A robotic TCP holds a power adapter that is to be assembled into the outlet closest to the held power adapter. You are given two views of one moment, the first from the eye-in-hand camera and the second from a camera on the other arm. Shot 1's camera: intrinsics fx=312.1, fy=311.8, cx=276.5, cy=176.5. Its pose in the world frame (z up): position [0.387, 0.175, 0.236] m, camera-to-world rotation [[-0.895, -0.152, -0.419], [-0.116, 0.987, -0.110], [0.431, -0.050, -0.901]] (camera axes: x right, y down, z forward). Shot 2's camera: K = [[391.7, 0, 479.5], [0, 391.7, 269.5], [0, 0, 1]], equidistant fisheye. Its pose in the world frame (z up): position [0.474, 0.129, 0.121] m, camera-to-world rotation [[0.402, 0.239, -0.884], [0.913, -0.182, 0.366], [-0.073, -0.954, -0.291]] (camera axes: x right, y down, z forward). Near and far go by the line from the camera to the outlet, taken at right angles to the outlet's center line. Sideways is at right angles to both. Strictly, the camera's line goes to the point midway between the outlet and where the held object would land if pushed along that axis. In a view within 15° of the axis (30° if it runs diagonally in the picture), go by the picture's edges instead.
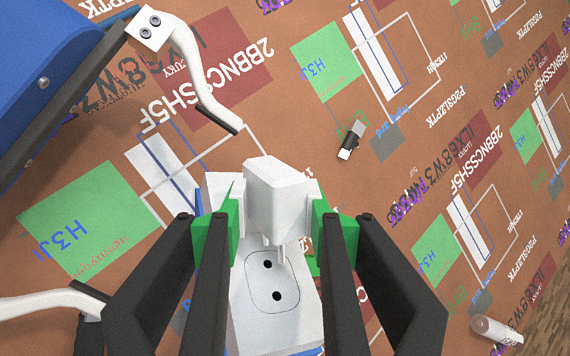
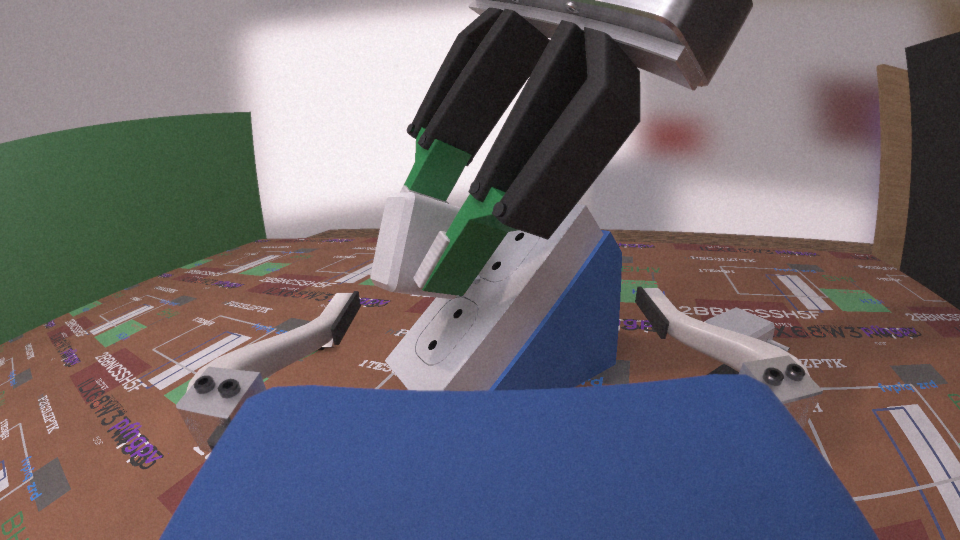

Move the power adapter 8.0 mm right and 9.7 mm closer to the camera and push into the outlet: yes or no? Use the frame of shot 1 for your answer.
No. Swing the power adapter's rear end 27° right and 13° closer to the camera, pivoting on its tip. Twist it 8° clockwise, as seen from its rear end. Then make that move, and slide it straight in.
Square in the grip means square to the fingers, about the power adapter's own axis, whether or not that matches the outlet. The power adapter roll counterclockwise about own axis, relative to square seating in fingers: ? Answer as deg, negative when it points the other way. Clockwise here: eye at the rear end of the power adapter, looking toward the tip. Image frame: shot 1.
+29
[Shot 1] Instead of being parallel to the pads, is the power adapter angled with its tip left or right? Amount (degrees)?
0°
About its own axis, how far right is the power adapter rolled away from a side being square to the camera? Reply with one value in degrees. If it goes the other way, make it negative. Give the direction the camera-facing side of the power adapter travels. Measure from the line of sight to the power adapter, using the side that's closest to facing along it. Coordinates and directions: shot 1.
+28
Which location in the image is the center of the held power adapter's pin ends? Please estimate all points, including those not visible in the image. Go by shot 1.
(273, 252)
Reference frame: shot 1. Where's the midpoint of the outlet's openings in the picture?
(272, 279)
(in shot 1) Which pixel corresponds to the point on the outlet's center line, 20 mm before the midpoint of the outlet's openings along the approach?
(284, 262)
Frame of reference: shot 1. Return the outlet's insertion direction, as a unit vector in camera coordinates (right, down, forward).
[-0.33, 0.66, 0.67]
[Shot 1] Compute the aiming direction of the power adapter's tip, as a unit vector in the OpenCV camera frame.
[-0.01, 0.93, 0.38]
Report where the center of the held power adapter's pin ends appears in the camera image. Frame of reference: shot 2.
(481, 260)
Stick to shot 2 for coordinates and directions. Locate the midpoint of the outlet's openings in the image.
(508, 251)
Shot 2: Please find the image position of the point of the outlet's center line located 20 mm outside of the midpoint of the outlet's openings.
(484, 223)
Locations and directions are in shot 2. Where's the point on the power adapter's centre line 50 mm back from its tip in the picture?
(393, 240)
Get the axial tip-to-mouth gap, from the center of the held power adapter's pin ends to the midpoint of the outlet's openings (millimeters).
7.4 mm
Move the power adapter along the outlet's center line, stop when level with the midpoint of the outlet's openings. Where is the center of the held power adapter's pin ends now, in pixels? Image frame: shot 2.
(490, 269)
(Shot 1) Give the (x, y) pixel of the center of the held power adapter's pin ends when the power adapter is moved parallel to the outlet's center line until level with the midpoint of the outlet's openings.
(269, 259)
